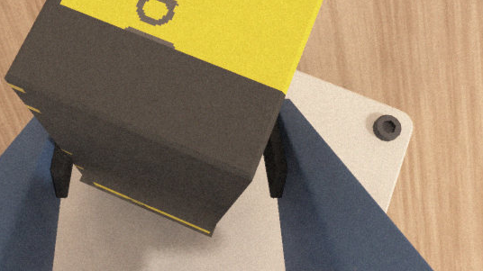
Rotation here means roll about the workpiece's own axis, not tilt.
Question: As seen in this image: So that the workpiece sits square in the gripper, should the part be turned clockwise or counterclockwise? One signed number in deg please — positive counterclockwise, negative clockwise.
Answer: 23
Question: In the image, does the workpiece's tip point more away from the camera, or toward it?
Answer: Away
